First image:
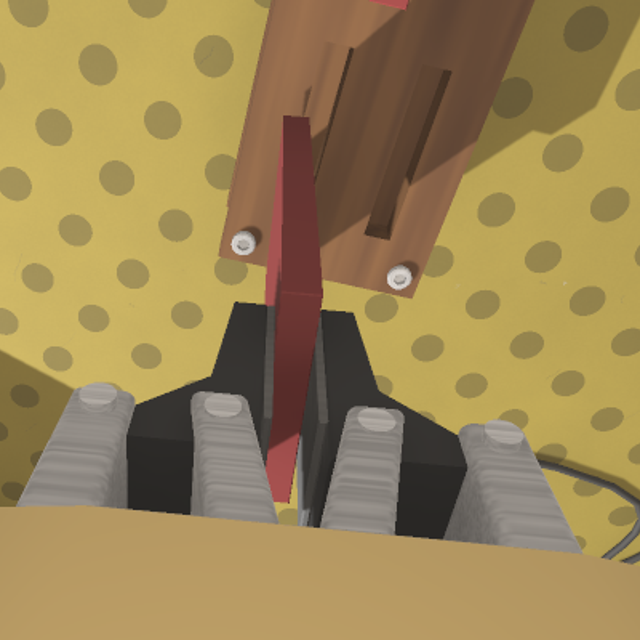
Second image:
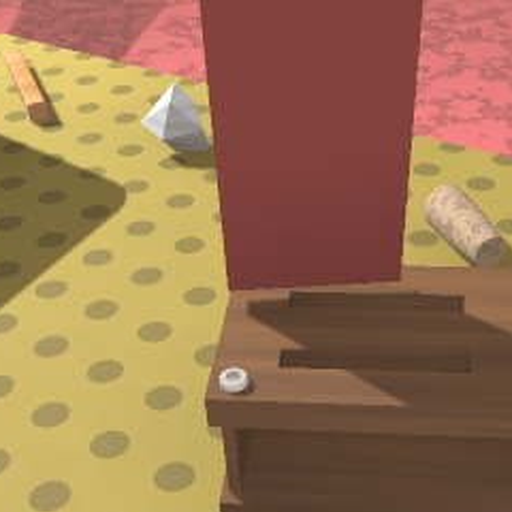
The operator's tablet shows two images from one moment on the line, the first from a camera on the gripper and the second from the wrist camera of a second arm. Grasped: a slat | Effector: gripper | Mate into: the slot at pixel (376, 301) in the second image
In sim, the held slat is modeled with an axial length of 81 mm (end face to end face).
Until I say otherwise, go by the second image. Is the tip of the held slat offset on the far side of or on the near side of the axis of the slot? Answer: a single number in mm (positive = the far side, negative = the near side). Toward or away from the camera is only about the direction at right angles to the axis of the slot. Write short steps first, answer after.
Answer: The second image: tip at [313, 279], slot at [376, 301]
The first image: tip at [286, 201], slot at [313, 137]
Let g be the gap along the axis, d the offset away from the second image's camera, and s the offset to the right in the second image
s ≈ -14.7 mm
In the second image it looks 4.6 mm out along the axis: 0.83 g + 0.56 d + 0.03 s = 4.6
In the first image it looks -7.7 mm across the axis (right is positive): -0.95 d + 0.32 s = -7.7
Solving: g = 3.9 mm, d = 3.2 mm
=> +3.2

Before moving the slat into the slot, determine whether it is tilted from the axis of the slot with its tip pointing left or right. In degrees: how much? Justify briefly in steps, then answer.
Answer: Tip at [313, 279]
50 mm back along its center line: [311, 46]
If it were straight, that would be at [311, 46]
The difference has a component of 0.0 px right
At about 5.34 px/mm, that's 0.0 / 5.34 = 0.0 mm
Its tail end leans asin(0.0 / 50) = 0° that way
=> 0°

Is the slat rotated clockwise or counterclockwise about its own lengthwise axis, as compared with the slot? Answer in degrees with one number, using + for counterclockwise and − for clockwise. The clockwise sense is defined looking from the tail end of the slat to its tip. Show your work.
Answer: Across its tip, its midline runs from [228, 284] to [398, 274]
Matched to the slot, that would run from [229, 277] to [399, 281]
So it's rolled about 8° counterclockwise
=> +8

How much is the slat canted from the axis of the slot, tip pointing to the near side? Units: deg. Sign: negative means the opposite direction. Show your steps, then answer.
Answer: Tip at [313, 279]
50 mm back along its center line: [311, 46]
If it were straight, that would be at [311, 46]
The difference has a component of 0.0 px to the near side
At about 2.0 px/mm, that's 0.0 / 2.0 = 0.0 mm
Its tail end leans asin(0.0 / 50) = 0° that way
=> 0
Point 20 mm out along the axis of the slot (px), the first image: [316, 168]
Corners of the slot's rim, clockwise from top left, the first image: [324, 40], [354, 48], [304, 221], [277, 215]
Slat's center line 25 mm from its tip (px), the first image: [286, 247]
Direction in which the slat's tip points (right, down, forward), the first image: [0.08, -0.59, 0.80]
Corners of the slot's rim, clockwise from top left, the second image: [290, 291], [464, 295], [466, 312], [287, 307]
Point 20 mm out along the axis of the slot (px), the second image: [380, 221]
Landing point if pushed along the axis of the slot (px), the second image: [313, 293]
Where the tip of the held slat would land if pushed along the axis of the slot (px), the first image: [286, 195]

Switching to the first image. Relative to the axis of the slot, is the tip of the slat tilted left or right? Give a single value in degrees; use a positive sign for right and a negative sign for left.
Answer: 0
